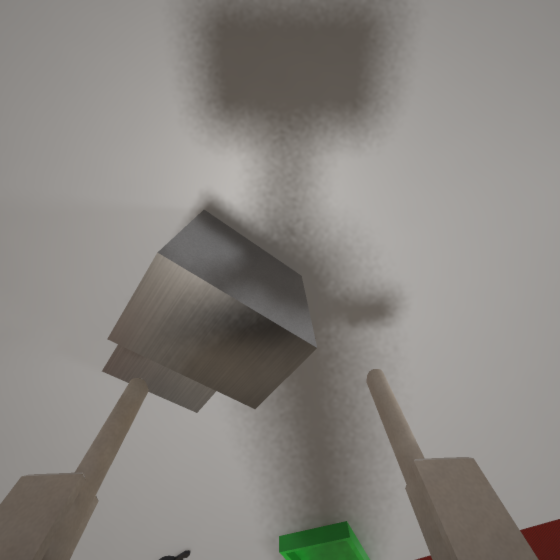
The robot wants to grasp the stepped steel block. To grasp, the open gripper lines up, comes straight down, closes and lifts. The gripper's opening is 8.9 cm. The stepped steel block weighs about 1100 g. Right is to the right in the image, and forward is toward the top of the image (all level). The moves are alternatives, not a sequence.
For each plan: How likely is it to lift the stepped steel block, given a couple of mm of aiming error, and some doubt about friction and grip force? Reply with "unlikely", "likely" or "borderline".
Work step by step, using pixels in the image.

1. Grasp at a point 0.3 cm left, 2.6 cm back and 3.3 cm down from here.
Open fingertips: (178, 370) and (337, 364)
Their height above the table: 0.3 cm
Way in: a finger hits the stepped steel block at (164, 384).
Answer: unlikely

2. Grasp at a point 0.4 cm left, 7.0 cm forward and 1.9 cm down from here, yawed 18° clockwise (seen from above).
Open fingertips: (111, 157) and (356, 227)
Their height above the table: 1.7 cm
Way in: clear.
Between the pads: nothing. They close 0.9 cm to the side of it.
Answer: unlikely

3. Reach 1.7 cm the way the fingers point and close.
Open fingertips: (163, 354) and (354, 347)
Their height above the table: 1.9 cm
Way in: clear.
The fingers overlap it by 3.3 cm from their tips.
They meet a corner or a slope.
That's too steep for friction to hold.
Answer: unlikely

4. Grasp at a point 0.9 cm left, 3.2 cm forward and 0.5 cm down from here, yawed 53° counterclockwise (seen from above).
Open fingertips: (178, 379) and (305, 208)
Their height above the table: 3.1 cm
Way in: clear.
The fingers overlap it by 2.1 cm from their tips.
Width at the pads: 3.3 cm
Once gripped, the pads press on it head-on.
Weight: about 1100 g
Center of mass: (209, 318), 1.6 cm horizontally from the middle of where it's gripped
The pads can hold that.
Answer: likely

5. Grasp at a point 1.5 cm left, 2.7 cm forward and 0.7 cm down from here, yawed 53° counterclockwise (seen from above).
Open fingertips: (167, 383) and (284, 221)
Their height above the table: 2.8 cm
Way in: clear.
The fingers overlap it by 2.4 cm from their tips.
Width at the pads: 3.3 cm
Once gripped, the pads press on it head-on.
Weight: about 1100 g
Center of mass: (209, 318), 1.5 cm horizontally from the middle of where it's gripped
The pads can hold that.
Answer: likely
